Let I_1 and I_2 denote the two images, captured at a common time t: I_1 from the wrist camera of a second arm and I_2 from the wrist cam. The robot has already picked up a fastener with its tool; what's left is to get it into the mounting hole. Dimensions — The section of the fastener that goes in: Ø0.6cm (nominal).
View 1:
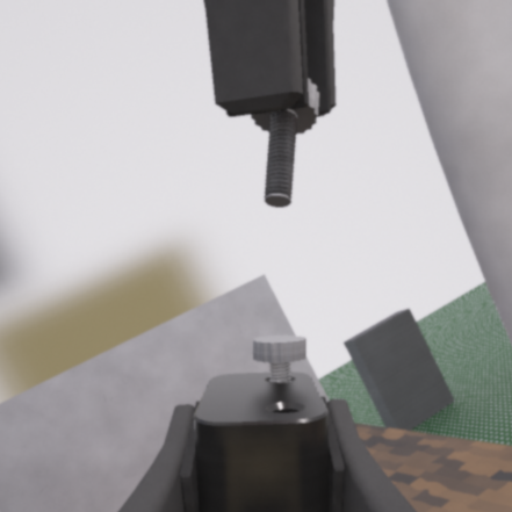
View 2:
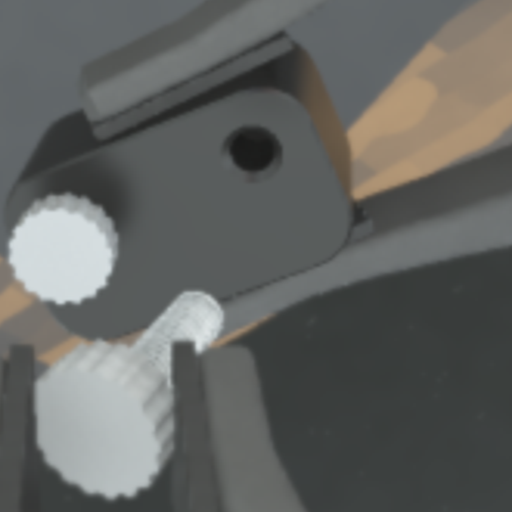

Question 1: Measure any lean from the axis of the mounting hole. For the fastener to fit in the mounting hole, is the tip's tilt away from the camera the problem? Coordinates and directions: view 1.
No
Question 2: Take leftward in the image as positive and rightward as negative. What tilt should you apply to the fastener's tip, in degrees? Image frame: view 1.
-5.4°
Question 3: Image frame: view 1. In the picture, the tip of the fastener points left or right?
left
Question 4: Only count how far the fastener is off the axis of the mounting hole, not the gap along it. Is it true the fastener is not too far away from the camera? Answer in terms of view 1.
No
